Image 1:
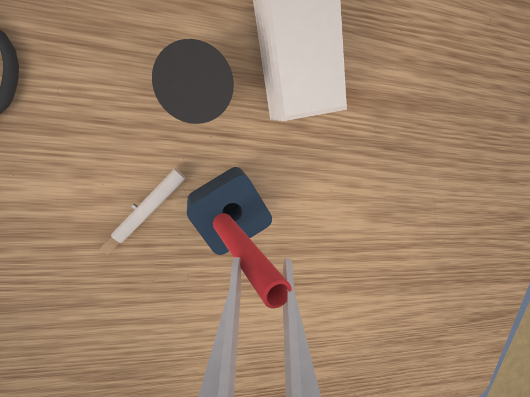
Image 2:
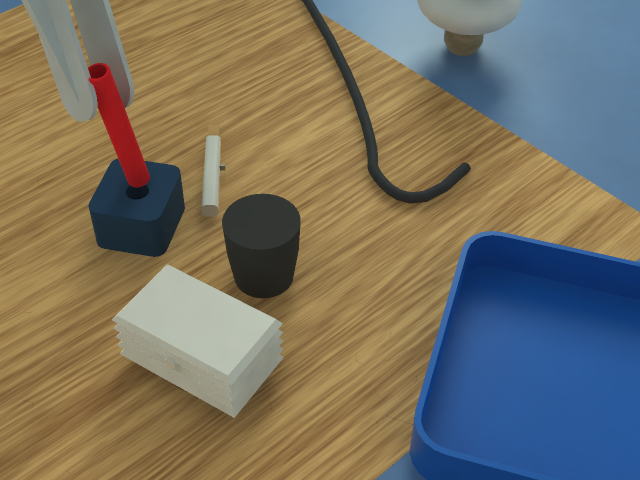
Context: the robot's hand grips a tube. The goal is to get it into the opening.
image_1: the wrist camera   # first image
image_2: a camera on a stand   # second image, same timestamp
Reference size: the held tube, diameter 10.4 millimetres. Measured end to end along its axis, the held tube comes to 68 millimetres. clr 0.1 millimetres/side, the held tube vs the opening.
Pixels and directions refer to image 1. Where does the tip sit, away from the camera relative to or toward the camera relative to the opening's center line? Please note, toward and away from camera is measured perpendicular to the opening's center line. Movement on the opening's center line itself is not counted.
away
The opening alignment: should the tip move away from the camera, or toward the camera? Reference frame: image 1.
toward
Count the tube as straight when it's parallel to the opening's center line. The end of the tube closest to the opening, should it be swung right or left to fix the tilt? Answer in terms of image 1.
It should be swung right.
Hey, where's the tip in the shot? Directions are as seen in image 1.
(222, 222)
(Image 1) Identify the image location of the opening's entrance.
(232, 212)
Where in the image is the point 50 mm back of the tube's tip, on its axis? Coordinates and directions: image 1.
(257, 268)
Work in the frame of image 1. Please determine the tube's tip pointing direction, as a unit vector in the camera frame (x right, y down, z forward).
[-0.39, -0.26, 0.88]
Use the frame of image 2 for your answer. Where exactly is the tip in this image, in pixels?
(138, 178)
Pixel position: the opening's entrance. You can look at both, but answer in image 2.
(137, 191)
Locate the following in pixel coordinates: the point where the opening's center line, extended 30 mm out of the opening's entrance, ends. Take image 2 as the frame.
(128, 140)
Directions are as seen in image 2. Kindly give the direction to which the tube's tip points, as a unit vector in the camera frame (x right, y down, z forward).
[0.10, 0.58, 0.81]
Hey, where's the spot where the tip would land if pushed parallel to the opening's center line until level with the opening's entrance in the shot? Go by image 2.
(139, 180)
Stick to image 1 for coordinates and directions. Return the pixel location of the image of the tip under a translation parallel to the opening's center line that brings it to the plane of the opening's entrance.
(222, 222)
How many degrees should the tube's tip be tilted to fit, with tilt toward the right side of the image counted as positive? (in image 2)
-8°
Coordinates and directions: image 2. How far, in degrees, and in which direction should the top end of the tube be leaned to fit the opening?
8° to the right
